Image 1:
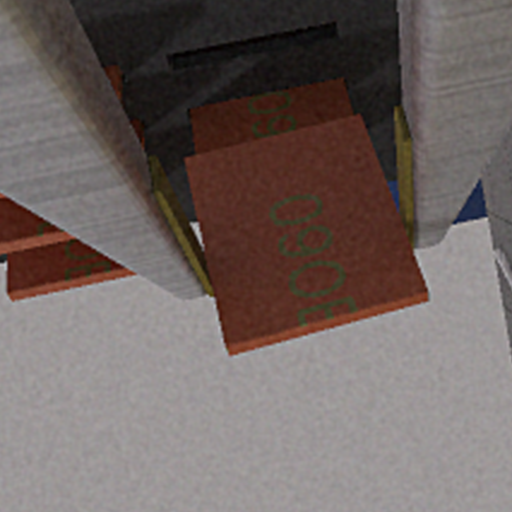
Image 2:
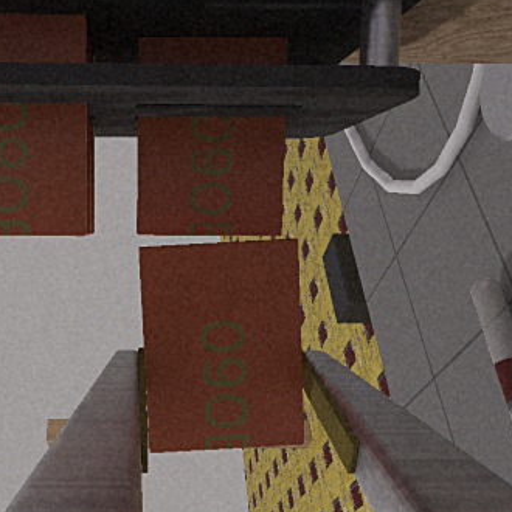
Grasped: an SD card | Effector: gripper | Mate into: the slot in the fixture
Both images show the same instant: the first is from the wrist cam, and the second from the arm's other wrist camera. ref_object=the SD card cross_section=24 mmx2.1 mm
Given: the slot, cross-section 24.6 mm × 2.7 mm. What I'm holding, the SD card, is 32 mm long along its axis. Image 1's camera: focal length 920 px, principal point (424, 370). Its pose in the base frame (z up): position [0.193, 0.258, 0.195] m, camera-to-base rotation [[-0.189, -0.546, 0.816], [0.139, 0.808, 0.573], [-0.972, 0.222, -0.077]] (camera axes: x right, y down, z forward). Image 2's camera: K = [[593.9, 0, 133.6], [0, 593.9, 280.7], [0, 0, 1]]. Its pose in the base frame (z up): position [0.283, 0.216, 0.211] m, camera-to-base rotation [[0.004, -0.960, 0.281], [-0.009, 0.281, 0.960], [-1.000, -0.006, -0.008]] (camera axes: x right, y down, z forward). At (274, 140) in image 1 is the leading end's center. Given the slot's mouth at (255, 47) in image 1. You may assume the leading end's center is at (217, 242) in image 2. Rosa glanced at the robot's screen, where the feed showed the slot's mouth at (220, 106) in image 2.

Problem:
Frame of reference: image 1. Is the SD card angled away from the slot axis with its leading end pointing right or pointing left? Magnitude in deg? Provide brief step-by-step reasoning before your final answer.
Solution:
Leading end at (274, 140)
30 mm back along its center line: (325, 311)
If it were straight, that would be at (310, 315)
The difference has a component of 16.1 px right
At about 8.66 px/mm, that's 16.1 / 8.66 = 1.9 mm
Its tail end leans asin(1.9 / 30) = 4° that way, so its leading end points left
Answer: 4° left

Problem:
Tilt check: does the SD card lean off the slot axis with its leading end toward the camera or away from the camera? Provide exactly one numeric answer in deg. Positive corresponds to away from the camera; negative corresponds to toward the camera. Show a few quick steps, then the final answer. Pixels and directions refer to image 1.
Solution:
Leading end at (274, 140)
30 mm back along its center line: (325, 311)
If it were straight, that would be at (310, 315)
The difference has a component of 1.0 px toward the camera
At about 5.35 px/mm, that's 1.0 / 5.35 = 0.2 mm
Its tail end leans asin(0.2 / 30) = 0° that way
Answer: 0

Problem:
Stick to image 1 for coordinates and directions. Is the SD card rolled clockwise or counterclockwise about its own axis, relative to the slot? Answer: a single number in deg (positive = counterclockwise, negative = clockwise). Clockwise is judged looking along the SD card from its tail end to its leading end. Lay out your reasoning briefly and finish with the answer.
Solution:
Across its leading end, its midline runs from (186, 163) to (360, 119)
Matched to the slot, that would run from (186, 163) to (360, 119)
So it's rolled about 0°
Answer: 0

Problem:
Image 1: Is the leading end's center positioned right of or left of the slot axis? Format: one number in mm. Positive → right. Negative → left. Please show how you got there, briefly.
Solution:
Leading end at (274, 140), slot at (255, 47)
Gap along the axis ≈ 20.1 mm
Pushed straight in, it lands at (255, 47)
Its miss has a component of 0.0 px right
Scale that way ≈ 6.91 px/mm
Offset = 0.0 / 6.91 = 0.0 mm
Answer: 0.0
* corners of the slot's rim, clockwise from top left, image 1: (168, 56), (336, 23), (339, 38), (174, 71)
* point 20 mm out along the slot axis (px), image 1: (274, 140)
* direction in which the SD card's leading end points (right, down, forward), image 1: [-0.29, -0.79, 0.54]
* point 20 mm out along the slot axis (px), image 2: (217, 242)
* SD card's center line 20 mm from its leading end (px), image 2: (222, 371)
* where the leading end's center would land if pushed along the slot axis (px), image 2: (220, 106)
